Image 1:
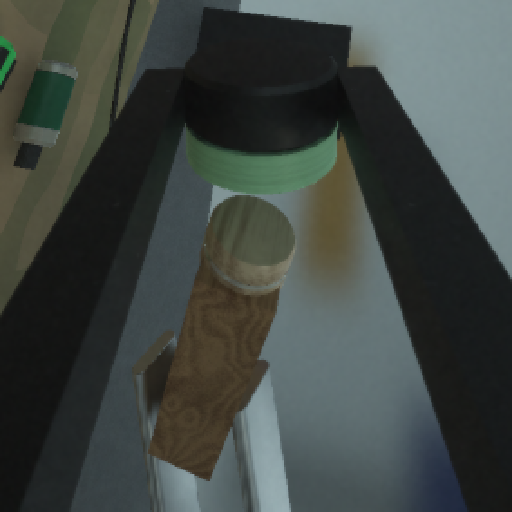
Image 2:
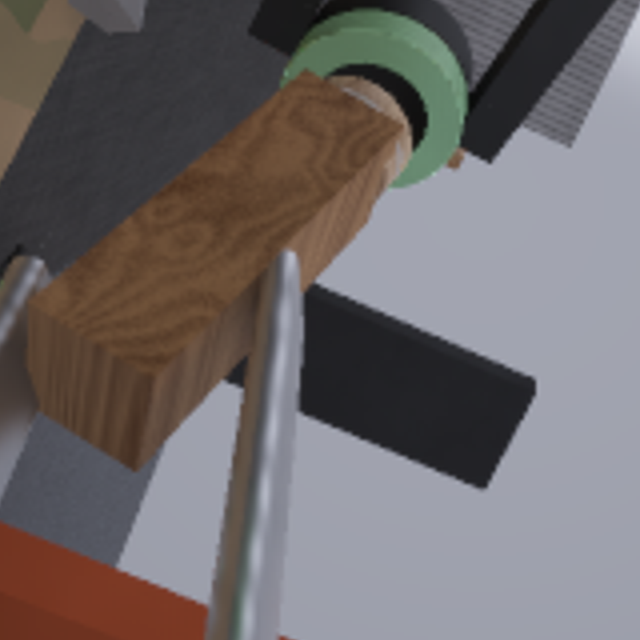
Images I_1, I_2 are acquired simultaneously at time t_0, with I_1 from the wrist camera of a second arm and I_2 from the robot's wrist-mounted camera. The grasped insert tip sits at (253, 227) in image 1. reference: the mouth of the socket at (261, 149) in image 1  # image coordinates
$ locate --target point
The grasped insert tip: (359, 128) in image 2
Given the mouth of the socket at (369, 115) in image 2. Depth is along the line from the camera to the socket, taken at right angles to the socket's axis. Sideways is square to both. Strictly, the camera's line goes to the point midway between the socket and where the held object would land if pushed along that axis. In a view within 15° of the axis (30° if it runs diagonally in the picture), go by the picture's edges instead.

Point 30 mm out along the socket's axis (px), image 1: (262, 254)
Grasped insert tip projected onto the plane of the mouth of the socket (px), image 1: (253, 165)
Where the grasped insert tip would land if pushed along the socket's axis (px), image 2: (376, 84)

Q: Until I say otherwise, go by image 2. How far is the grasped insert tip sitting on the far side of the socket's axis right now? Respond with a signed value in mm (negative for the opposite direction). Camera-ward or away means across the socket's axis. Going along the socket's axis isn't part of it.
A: -7.5

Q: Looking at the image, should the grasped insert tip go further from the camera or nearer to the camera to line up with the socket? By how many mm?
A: 7.5 mm further
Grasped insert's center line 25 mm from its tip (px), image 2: (285, 200)

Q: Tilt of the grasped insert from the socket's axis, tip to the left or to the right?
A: Right

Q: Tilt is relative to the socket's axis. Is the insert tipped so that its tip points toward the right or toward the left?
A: Its tip points toward the right.
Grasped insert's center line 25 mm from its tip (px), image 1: (229, 303)
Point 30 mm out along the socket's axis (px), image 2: (336, 204)
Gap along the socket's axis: 16.5 mm
